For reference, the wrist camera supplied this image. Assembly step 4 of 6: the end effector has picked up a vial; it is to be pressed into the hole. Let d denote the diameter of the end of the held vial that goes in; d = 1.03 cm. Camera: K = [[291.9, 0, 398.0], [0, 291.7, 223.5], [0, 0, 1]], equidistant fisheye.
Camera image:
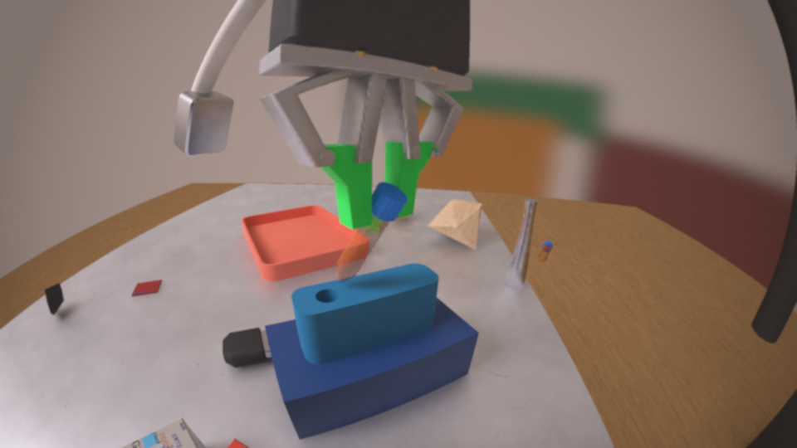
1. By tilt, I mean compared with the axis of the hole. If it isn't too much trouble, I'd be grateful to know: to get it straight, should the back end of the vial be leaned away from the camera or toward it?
Away

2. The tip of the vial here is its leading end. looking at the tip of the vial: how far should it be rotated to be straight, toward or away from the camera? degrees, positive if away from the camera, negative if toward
-19°

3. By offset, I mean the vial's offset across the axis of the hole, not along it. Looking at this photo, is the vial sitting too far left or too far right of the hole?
It's sitting too far right.

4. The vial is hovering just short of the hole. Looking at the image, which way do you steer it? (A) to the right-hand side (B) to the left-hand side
B

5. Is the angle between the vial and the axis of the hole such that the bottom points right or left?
Left

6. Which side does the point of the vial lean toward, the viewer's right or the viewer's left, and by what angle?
The viewer's left, 23°

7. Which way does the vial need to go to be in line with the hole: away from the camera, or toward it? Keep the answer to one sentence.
It needs to go toward the camera.

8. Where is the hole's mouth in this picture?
(327, 295)

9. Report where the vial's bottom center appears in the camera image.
(339, 280)

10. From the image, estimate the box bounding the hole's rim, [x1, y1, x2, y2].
[315, 289, 339, 302]

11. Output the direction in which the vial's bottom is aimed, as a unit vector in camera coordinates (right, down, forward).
[-0.48, 0.73, 0.48]

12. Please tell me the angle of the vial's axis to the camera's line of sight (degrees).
46°

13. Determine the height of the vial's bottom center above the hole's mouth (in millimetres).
3 mm

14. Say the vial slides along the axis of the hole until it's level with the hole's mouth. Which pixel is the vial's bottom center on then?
(340, 286)
